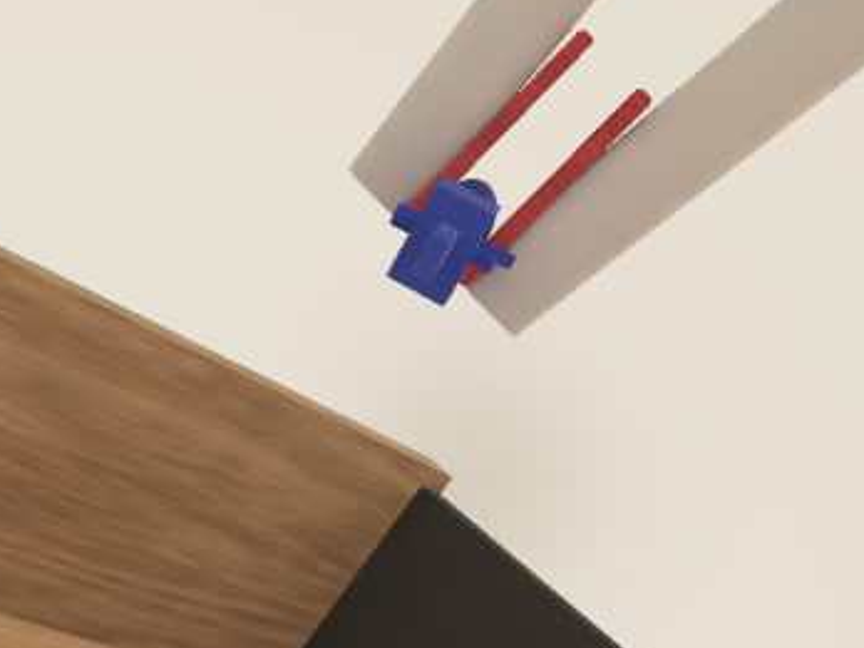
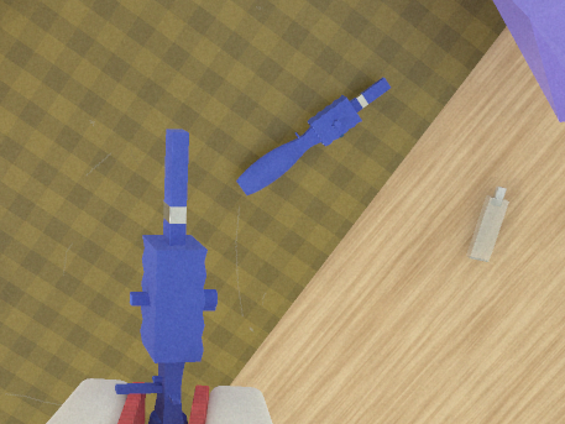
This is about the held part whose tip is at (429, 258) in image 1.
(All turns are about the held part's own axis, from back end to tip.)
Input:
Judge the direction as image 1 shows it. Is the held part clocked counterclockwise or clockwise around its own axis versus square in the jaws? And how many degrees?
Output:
Counterclockwise, 16°
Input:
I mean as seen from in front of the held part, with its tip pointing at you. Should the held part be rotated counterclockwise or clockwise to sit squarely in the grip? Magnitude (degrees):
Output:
Clockwise, 16°
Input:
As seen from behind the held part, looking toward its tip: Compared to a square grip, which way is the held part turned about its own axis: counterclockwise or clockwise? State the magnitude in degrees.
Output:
Clockwise, 16°
